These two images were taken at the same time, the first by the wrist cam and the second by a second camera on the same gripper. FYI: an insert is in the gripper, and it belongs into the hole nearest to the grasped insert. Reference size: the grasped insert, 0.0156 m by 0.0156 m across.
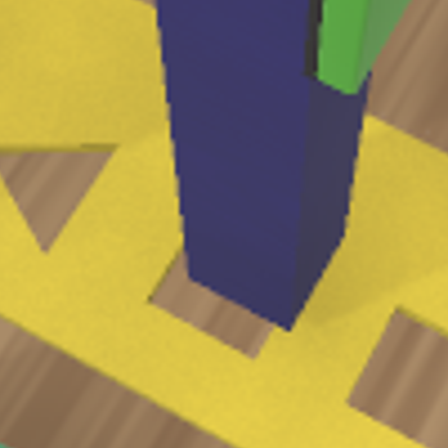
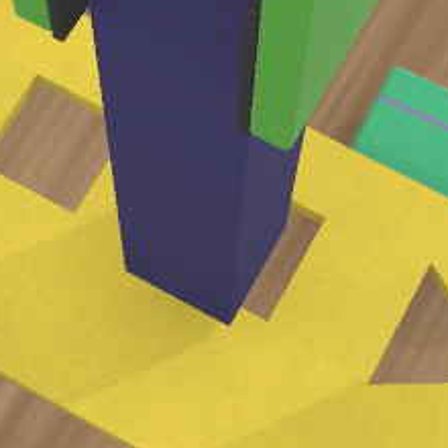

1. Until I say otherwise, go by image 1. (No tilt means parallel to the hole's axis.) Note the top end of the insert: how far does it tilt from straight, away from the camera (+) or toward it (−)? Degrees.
2°
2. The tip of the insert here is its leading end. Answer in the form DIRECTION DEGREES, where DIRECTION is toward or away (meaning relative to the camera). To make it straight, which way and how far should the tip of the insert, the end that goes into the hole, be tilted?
away 2
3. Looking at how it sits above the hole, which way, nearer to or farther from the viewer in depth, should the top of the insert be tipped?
Toward the viewer
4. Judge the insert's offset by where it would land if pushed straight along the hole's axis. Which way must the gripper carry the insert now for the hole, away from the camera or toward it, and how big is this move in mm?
Toward the camera, 2.1 mm.
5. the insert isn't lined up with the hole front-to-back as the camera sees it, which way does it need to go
forward, toward the camera
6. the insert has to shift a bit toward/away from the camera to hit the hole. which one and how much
toward, 2.1 mm
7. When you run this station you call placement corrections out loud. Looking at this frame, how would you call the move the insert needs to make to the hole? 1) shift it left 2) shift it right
1
